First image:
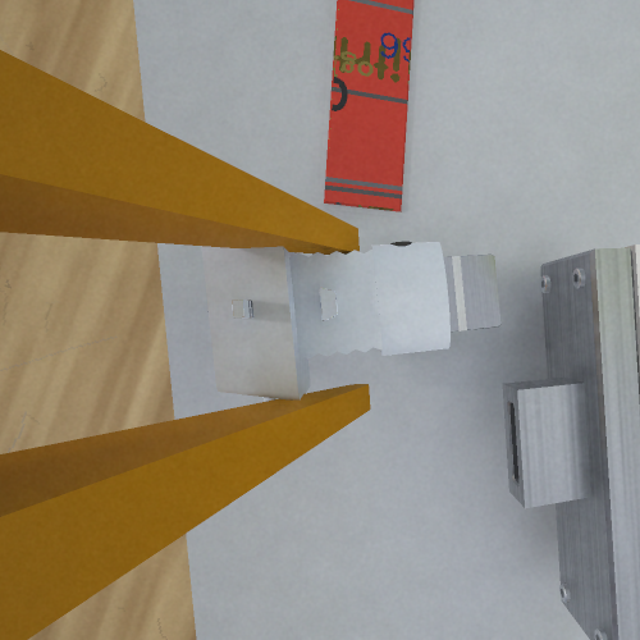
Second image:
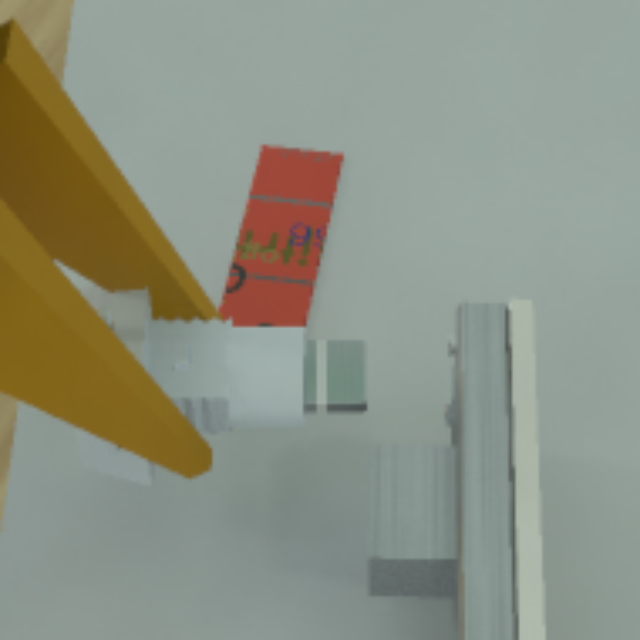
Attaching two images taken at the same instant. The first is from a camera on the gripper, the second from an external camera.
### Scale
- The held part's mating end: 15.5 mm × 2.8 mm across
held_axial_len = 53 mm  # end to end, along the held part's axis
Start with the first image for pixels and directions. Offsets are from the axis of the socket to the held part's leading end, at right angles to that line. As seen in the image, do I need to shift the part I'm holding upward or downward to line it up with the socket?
downward
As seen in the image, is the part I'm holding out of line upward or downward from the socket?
upward
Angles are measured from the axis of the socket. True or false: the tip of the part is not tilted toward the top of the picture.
False
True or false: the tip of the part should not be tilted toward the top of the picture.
True
